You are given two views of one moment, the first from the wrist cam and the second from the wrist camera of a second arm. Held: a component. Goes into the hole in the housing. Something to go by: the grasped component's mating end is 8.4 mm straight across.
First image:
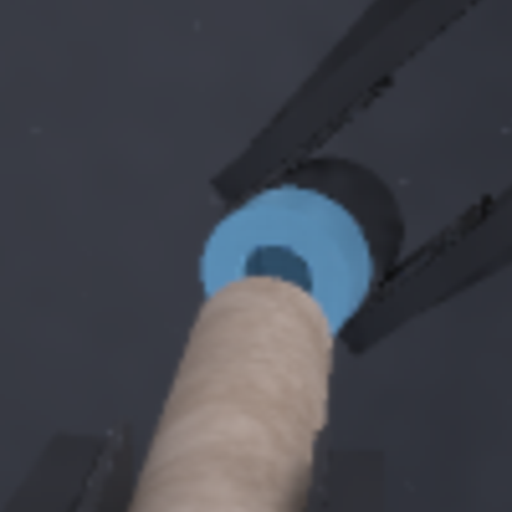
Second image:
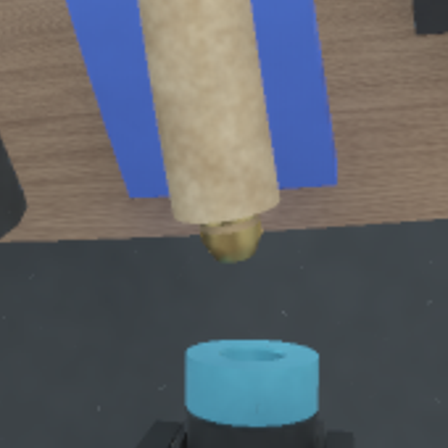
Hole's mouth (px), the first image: x=275, y=280
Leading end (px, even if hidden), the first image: x=267, y=319
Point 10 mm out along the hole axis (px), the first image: x=245, y=308
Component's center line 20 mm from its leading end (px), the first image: x=251, y=388
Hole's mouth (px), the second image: x=252, y=353
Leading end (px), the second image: x=235, y=255
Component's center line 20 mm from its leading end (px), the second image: x=210, y=112
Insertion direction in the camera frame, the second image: [-0.03, 1.00, -0.09]
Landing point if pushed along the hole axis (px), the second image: x=233, y=359
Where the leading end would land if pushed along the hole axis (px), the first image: x=310, y=277
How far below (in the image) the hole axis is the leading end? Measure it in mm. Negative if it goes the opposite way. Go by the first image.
-1
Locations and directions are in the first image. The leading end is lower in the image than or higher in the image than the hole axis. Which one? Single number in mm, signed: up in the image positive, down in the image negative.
1
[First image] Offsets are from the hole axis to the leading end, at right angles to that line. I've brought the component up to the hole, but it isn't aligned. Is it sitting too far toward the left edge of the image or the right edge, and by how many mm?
The right edge, 4 mm
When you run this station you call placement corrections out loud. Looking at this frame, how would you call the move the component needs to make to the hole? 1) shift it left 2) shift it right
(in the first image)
1
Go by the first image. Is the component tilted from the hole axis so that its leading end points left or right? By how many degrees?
16° left
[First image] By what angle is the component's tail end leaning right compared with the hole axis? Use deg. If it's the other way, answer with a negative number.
16
